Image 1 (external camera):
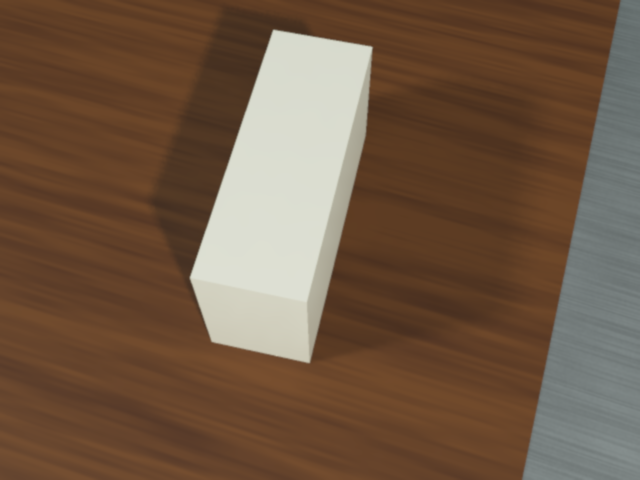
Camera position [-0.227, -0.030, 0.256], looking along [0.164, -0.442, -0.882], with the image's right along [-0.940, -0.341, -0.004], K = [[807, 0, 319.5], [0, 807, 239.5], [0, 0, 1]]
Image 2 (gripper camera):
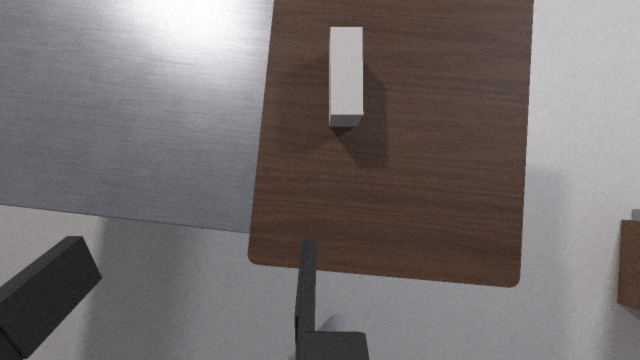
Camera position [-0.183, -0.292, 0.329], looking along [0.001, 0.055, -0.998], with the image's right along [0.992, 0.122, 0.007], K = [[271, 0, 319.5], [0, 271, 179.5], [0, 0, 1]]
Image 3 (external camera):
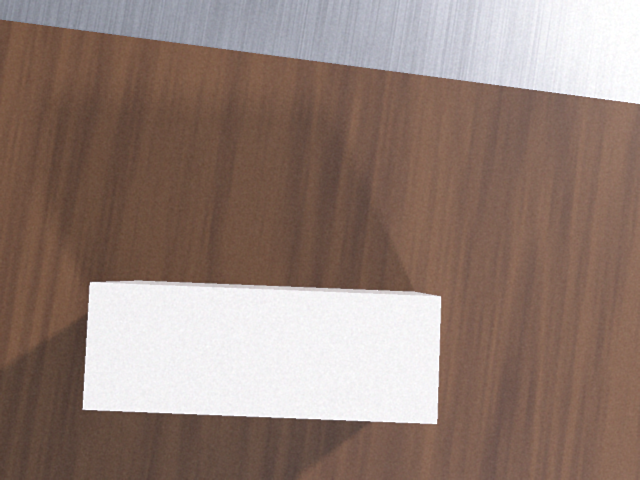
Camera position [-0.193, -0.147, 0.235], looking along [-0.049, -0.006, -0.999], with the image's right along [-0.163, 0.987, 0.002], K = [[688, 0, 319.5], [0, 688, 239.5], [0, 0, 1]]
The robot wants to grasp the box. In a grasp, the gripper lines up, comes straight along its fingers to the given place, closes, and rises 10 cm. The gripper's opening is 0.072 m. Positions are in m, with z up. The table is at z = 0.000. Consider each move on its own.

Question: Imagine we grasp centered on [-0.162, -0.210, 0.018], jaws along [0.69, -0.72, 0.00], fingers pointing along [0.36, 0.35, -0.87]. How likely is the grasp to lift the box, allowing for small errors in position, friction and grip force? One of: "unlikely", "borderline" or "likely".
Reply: unlikely

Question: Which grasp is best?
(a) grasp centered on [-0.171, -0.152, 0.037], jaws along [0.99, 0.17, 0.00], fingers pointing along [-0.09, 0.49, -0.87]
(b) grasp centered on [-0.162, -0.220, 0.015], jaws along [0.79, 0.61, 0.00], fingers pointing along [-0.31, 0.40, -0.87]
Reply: (a)

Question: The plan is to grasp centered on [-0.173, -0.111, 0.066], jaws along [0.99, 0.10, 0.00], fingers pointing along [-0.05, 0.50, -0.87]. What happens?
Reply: The fingers miss it, and close on air.
